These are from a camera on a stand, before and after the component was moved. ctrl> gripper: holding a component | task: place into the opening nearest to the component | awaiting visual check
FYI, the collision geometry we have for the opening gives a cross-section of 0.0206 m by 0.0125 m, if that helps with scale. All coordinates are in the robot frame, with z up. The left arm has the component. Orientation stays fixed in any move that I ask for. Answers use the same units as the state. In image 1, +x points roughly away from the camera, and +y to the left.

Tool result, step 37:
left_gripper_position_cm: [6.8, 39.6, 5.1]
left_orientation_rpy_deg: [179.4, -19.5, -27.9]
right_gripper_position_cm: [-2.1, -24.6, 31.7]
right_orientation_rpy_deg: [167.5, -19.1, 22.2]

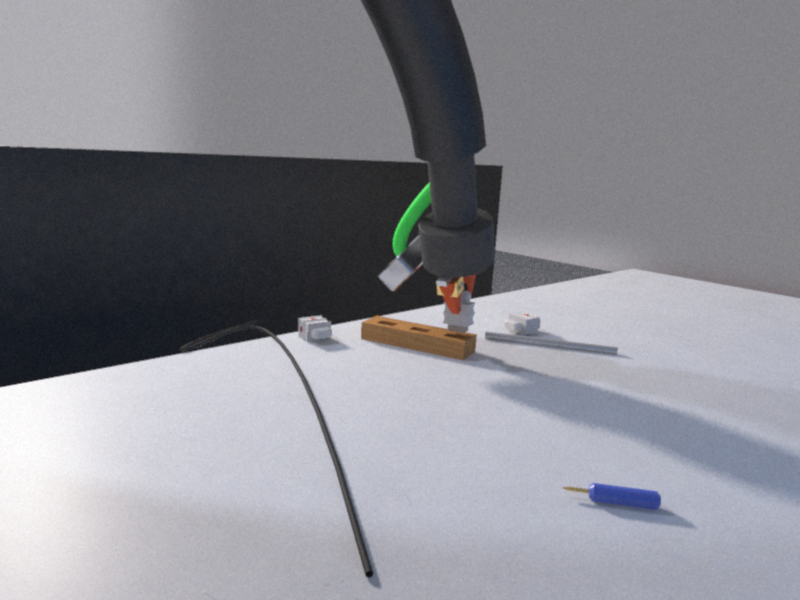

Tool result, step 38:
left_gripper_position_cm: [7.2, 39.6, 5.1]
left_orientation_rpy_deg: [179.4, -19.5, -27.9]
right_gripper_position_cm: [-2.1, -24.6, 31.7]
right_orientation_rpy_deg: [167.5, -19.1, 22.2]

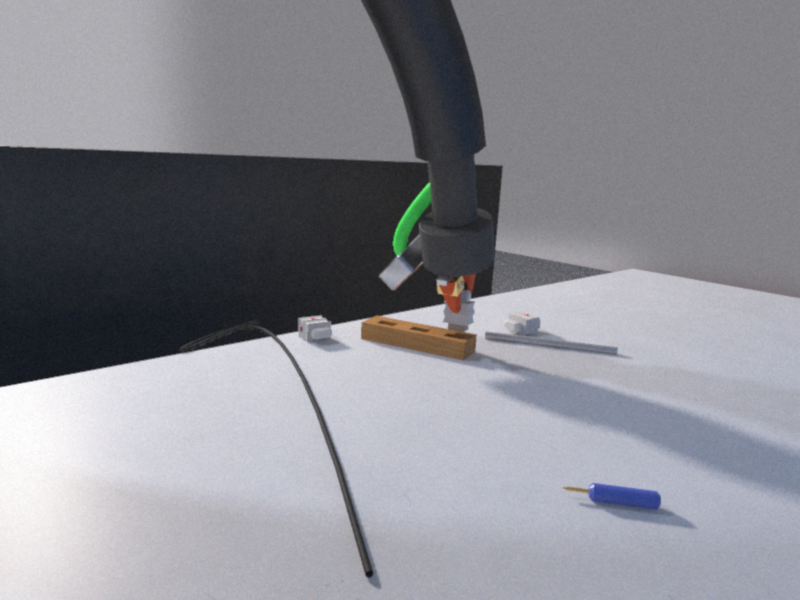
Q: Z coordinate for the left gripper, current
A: 5.1 cm
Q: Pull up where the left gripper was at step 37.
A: [6.8, 39.6, 5.1]
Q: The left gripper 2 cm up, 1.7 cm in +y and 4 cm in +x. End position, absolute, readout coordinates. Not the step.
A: [11.2, 41.3, 7.1]
